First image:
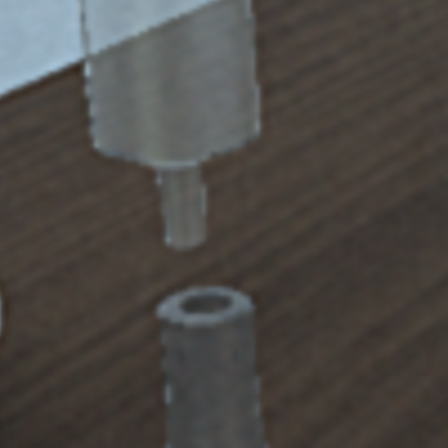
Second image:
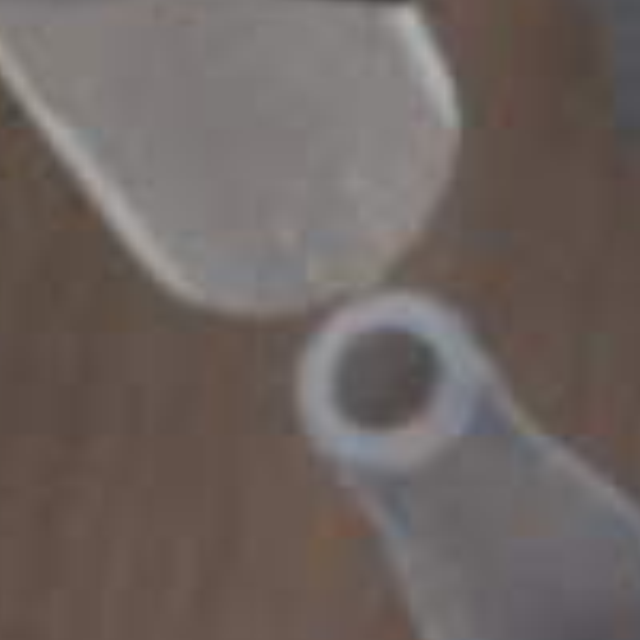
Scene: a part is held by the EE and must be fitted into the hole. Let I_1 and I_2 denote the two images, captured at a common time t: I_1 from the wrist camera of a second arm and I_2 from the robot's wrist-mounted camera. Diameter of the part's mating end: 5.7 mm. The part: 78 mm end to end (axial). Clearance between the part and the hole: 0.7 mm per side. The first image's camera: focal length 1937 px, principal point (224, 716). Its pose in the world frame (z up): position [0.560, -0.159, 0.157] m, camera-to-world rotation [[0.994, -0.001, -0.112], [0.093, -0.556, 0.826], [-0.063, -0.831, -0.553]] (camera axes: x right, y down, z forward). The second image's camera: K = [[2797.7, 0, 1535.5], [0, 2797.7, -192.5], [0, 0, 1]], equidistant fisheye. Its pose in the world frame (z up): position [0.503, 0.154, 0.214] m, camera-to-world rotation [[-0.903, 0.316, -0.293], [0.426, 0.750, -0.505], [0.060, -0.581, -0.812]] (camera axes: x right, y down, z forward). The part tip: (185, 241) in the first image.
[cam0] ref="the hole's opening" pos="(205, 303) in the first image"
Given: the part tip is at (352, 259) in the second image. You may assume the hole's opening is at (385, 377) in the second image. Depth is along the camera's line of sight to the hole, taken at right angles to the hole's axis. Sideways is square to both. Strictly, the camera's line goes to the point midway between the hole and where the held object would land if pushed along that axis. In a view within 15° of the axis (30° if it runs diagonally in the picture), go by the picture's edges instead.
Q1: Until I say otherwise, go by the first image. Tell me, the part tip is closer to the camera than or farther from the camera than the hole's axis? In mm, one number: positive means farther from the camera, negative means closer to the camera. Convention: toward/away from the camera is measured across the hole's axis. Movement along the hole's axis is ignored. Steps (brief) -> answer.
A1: The first image: tip at (185, 241), hole at (205, 303)
The second image: tip at (352, 259), hole at (385, 377)
Let g be the gap along the axis, d the offset away from the first image's camera, and s the offset to the right in the first image
s ≈ -1.9 mm
In the first image it looks 7.6 mm out along the axis: 0.93 g + 0.37 d = 7.6
In the second image it looks 6.6 mm out along the axis: 0.5 g - 0.85 d + 0.16 s = 6.6
Solving: g = 9.2 mm, d = -2.7 mm
=> -2.7

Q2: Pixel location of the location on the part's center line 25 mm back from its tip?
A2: (167, 32)

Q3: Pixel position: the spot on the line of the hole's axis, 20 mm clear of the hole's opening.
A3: (194, 146)

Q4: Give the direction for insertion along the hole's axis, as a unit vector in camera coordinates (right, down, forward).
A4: [0.06, 0.83, 0.55]

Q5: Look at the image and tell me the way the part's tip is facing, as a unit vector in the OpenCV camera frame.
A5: [0.07, 0.83, 0.55]

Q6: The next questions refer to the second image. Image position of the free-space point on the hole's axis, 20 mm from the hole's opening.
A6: (278, 223)

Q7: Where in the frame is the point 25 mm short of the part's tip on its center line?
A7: (212, 32)

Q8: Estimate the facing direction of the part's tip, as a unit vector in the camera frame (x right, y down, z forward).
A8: [-0.07, 0.58, 0.81]

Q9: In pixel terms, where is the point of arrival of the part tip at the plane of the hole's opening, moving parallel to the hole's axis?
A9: (398, 328)

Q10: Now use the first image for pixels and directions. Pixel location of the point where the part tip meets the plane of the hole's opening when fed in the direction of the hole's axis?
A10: (190, 312)
